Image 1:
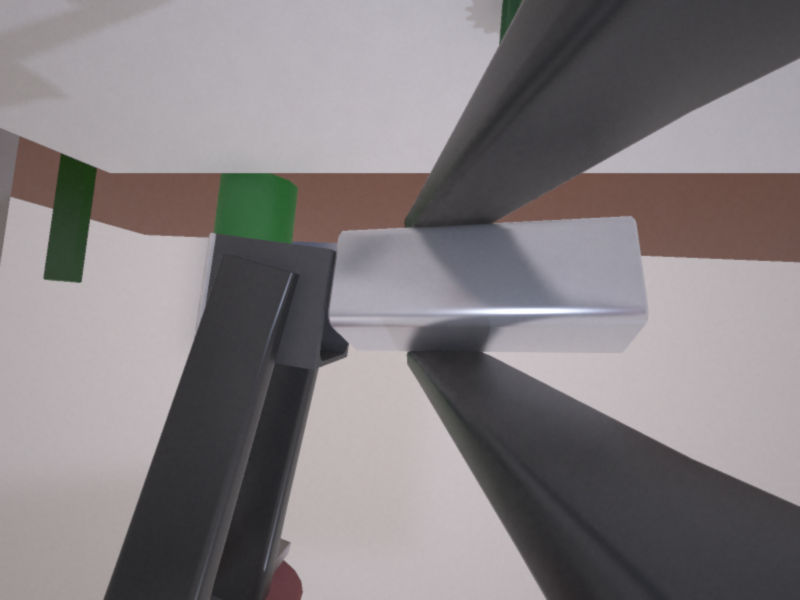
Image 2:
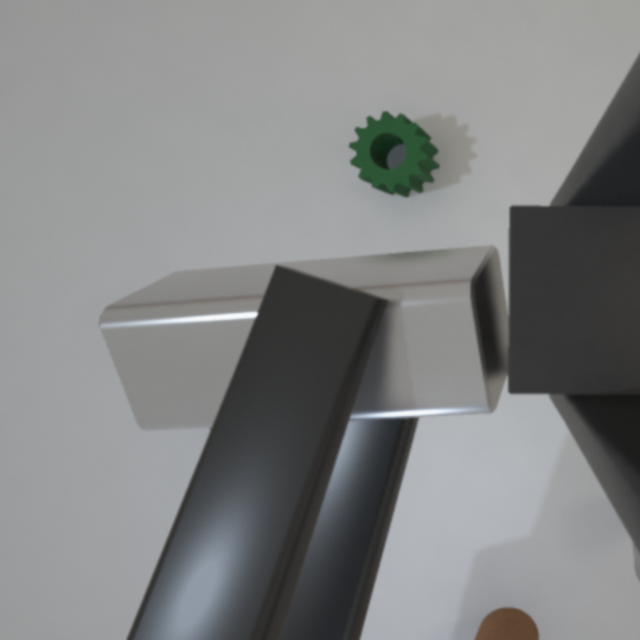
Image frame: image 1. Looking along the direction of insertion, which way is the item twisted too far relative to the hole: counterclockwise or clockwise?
clockwise
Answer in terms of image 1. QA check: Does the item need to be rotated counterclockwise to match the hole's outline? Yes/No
Yes
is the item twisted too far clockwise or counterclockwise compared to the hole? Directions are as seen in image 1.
clockwise
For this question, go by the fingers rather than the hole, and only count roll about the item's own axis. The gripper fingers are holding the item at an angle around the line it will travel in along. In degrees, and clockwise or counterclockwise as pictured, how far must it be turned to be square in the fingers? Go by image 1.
23.7 degrees, counterclockwise
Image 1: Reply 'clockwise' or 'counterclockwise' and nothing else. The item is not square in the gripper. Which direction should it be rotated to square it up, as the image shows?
counterclockwise
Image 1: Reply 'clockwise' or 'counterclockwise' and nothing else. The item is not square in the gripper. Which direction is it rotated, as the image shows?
clockwise
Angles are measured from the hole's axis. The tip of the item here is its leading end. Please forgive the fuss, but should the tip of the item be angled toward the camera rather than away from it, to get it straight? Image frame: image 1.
Yes
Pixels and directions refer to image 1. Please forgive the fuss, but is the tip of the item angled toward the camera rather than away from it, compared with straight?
No
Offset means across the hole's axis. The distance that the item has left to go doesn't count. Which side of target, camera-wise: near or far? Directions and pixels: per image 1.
Near.
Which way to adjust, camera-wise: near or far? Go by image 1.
Far.
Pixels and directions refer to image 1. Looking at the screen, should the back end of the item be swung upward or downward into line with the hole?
downward
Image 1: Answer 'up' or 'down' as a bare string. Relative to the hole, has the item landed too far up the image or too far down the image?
up
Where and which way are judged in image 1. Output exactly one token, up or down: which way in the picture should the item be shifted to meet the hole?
down
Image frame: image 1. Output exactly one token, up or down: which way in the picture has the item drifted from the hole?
up
